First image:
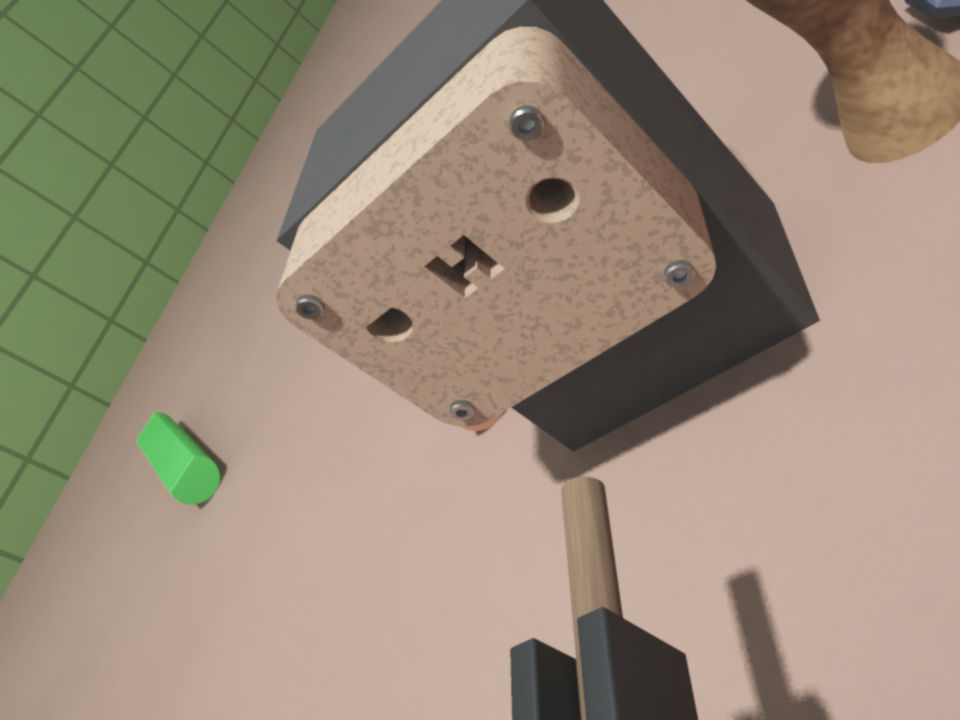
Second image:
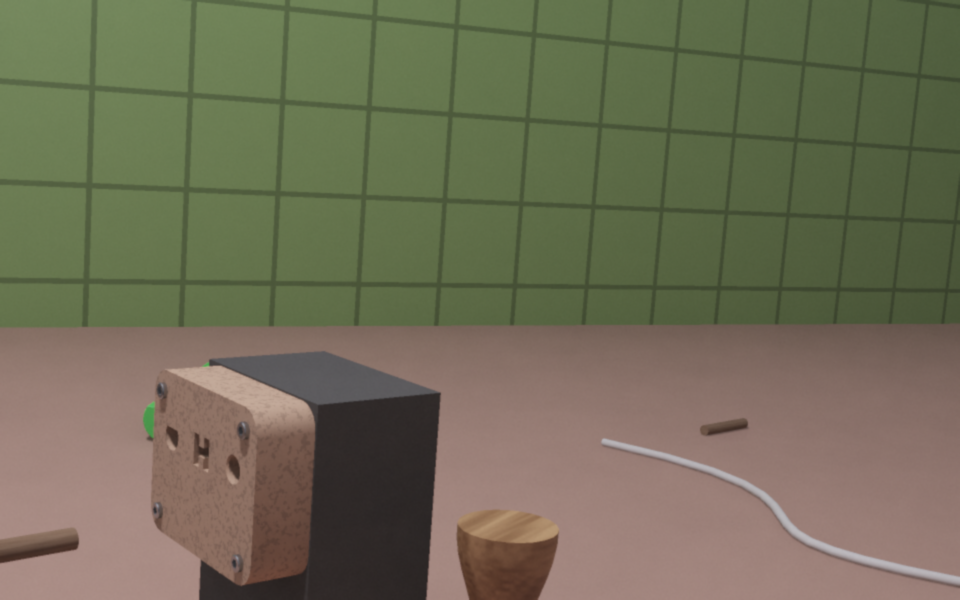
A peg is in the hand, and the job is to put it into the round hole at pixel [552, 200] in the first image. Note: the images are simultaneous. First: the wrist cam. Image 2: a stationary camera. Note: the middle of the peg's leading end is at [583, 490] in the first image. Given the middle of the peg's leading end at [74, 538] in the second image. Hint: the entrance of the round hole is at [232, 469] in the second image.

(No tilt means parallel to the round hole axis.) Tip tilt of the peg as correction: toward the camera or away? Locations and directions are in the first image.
As correction, the tip should be tilted 1.6° toward the camera.
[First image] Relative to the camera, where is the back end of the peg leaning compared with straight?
Toward the camera
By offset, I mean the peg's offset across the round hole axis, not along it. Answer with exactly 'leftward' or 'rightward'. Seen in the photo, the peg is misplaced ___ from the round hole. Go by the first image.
rightward
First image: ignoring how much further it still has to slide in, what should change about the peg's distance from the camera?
make it closer
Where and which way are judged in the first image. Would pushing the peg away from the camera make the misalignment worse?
Yes
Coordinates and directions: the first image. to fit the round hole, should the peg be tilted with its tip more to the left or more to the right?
right
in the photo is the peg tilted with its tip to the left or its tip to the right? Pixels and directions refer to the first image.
left
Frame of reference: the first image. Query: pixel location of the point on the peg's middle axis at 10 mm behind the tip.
[591, 566]
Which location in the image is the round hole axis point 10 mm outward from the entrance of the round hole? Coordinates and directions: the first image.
[554, 247]
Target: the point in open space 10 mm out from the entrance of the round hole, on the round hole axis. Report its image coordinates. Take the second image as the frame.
[193, 474]
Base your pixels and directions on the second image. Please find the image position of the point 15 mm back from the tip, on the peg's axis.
[7, 550]
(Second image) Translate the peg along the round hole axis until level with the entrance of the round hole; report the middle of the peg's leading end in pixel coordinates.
[213, 517]
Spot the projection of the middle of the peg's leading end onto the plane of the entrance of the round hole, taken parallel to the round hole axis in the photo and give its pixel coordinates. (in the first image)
[570, 295]
